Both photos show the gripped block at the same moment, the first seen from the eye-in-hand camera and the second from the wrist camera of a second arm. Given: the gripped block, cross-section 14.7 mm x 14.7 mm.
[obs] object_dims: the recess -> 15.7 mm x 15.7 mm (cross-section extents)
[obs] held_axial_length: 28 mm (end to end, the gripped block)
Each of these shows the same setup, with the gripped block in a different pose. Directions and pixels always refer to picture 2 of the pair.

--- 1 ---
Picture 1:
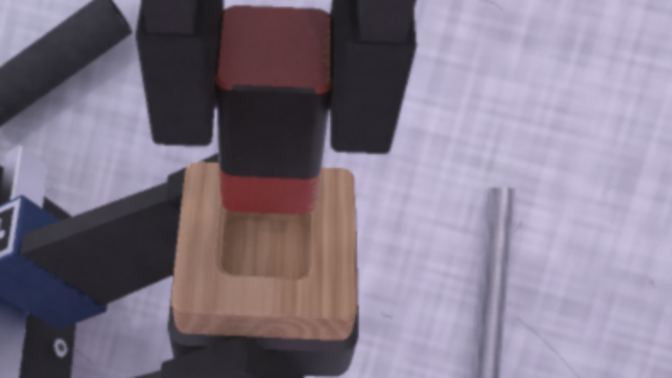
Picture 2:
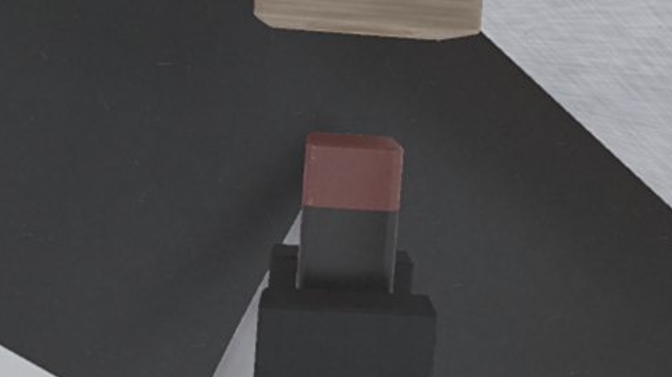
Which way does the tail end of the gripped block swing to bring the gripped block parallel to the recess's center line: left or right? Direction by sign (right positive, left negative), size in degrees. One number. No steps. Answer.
0
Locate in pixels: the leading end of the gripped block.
(353, 139)
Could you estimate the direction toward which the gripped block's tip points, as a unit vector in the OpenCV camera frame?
[0.07, -1.00, -0.03]
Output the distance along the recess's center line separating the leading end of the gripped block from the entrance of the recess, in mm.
17.4

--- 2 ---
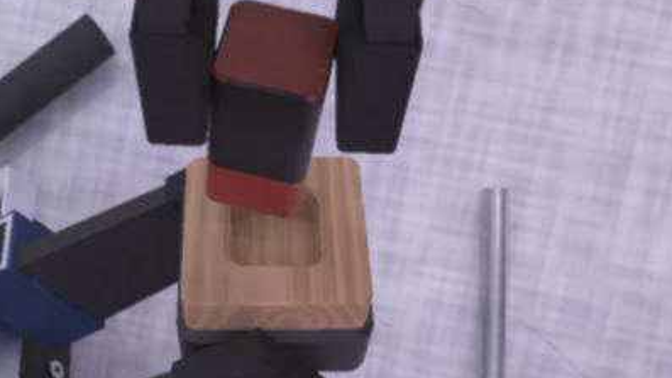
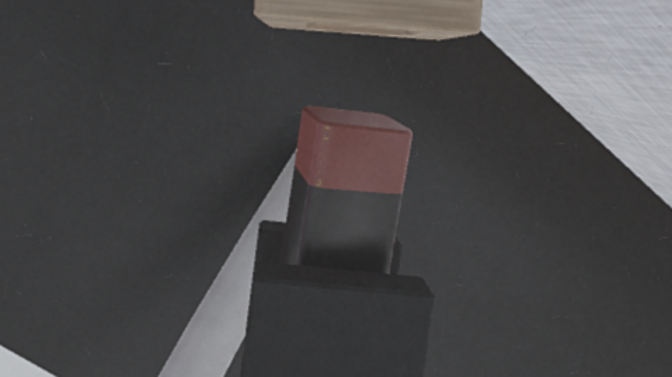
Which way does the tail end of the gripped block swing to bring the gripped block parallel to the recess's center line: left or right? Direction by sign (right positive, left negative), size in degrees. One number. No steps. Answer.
5
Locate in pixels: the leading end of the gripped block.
(356, 117)
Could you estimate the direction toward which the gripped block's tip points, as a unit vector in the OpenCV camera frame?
[0.16, -0.98, -0.10]
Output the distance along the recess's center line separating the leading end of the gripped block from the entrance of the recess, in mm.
13.7

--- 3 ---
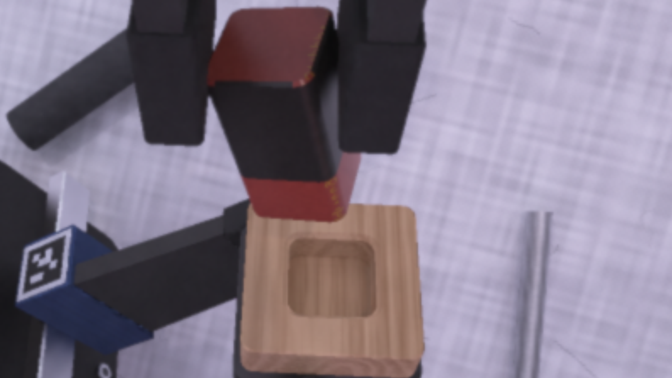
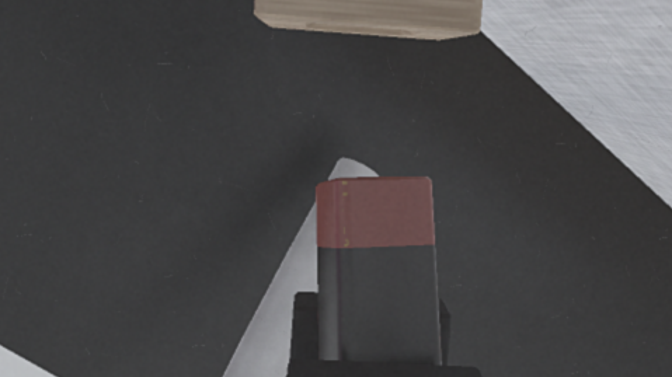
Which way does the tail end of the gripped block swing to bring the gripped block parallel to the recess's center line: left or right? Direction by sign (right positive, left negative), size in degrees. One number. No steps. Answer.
-6
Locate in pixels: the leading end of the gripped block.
(371, 180)
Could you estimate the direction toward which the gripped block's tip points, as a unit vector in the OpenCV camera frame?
[-0.03, -0.98, 0.22]
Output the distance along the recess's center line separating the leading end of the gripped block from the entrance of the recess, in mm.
22.8
